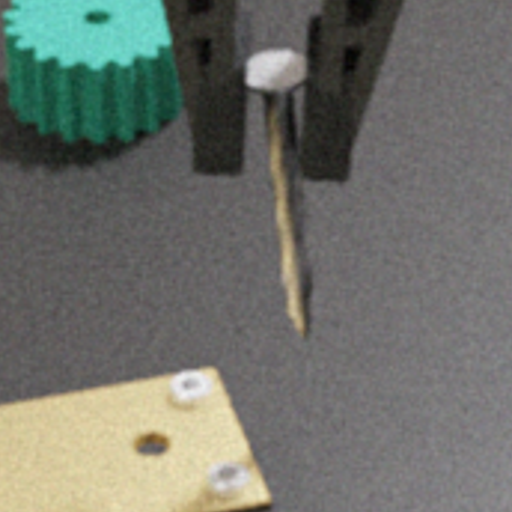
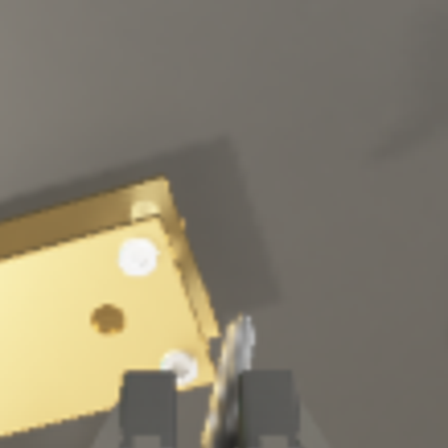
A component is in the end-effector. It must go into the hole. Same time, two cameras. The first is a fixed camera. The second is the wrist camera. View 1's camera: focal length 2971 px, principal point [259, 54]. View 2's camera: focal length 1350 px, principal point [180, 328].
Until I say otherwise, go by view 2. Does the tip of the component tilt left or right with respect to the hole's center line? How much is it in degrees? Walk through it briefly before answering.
Tip at [244, 315]
30 mm back along its center line: [224, 415]
If it were straight, that would be at [243, 416]
The difference has a component of 19.2 px left
At about 7.02 px/mm, that's 19.2 / 7.02 = 2.7 mm
Its tail end leans asin(2.7 / 30) = 5° that way, so its tip points right
=> right, 5 degrees
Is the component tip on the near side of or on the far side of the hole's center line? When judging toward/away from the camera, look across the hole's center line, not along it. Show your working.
View 2: tip at [244, 315], hole at [108, 320]
View 1: tip at [304, 338], hole at [151, 444]
Let g be the gap along the axis, d the offset away from view 2's camera, and s the offset to the right in view 2
s ≈ 22.7 mm
In view 2 it looks -4.9 mm out along the axis: 0.49 g + 0.87 d - 0.08 s = -4.9
In view 1 it looks 15.6 mm out along the axis: 0.77 g - 0.63 d - 0.12 s = 15.6
Solving: g = 14.3 mm, d = -11.6 mm
=> near side
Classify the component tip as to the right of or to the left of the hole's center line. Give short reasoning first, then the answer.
Tip at [244, 315], hole at [108, 320]
Gap along the axis ≈ 14.3 mm
Pushed straight in, it lands at [245, 274]
Its miss has a component of 131.2 px right
Scale that way ≈ 5.78 px/mm
Offset = 131.2 / 5.78 = 22.7 mm
=> right
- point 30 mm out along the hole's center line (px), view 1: [147, 291]
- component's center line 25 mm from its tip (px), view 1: [290, 208]
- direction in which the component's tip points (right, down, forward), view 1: [0.09, 0.84, 0.53]
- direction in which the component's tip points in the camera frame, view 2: [0.14, -0.48, 0.86]
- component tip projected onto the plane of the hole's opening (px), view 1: [304, 409]
